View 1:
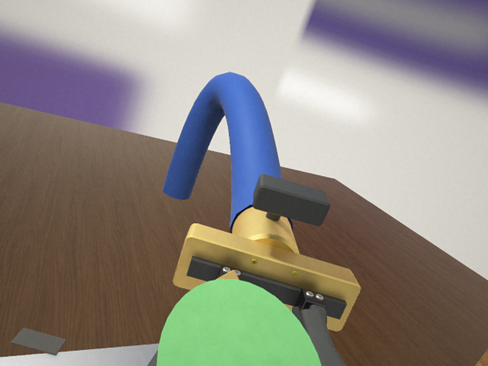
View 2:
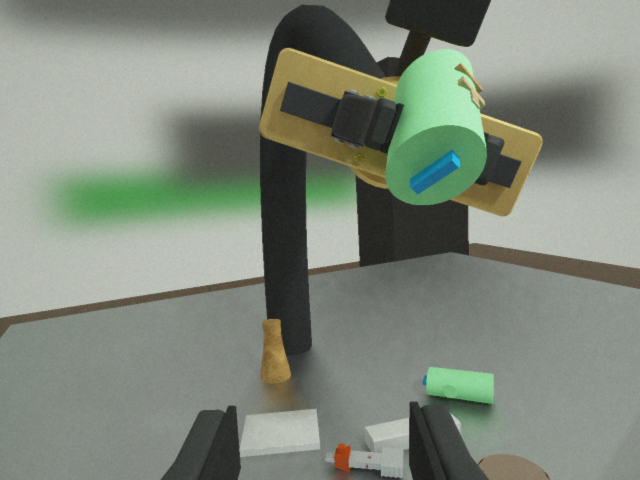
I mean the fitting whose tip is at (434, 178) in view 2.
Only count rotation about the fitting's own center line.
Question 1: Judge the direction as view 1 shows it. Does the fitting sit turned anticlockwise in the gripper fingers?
yes
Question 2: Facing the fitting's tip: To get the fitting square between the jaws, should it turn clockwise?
no
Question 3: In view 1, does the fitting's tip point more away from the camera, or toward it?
away
